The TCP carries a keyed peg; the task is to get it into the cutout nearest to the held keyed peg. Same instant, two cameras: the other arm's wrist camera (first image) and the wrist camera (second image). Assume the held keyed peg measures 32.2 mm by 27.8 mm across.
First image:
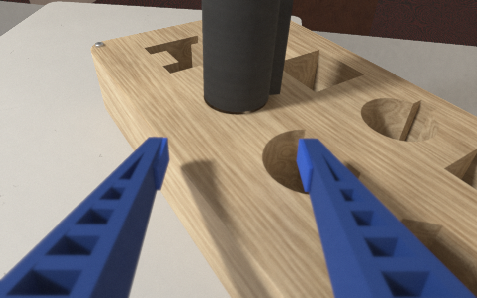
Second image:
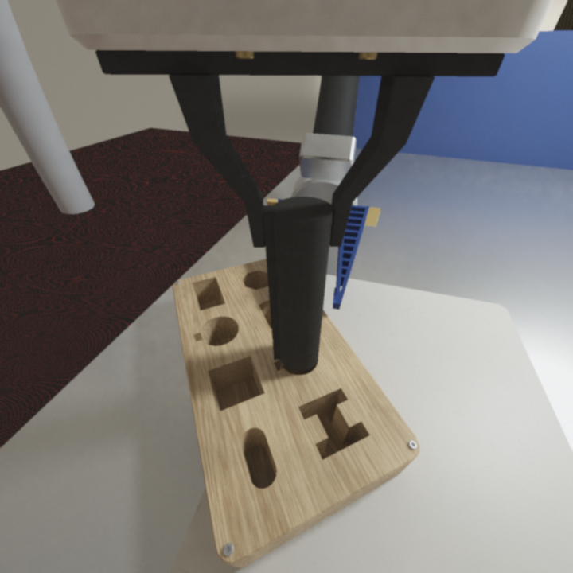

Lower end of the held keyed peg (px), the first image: [236, 92]
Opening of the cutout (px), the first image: [236, 96]
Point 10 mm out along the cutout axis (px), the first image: [236, 75]
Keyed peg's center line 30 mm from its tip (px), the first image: [239, 24]
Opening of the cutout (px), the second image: [299, 357]
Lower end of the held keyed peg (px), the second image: [299, 354]
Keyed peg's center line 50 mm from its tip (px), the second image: [300, 304]
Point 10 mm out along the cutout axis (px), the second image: [299, 349]
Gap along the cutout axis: 2.3 mm
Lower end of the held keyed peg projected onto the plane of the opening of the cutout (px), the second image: [299, 356]
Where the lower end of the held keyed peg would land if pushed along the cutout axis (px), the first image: [236, 97]
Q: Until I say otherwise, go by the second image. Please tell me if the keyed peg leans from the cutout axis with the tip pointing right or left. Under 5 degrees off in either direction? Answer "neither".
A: neither
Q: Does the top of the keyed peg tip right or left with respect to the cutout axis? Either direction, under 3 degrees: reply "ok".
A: ok
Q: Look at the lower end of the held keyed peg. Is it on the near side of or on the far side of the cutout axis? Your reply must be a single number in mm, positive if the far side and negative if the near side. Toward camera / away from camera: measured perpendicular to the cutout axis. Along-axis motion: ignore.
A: 1.0
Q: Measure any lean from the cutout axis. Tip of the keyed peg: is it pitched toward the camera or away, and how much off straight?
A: Toward, 2°
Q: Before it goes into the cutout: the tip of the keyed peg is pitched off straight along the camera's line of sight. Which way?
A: Toward the lens
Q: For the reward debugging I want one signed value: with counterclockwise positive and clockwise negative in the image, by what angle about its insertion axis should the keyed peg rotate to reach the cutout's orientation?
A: 22°
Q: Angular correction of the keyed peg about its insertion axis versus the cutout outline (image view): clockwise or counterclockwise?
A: counterclockwise
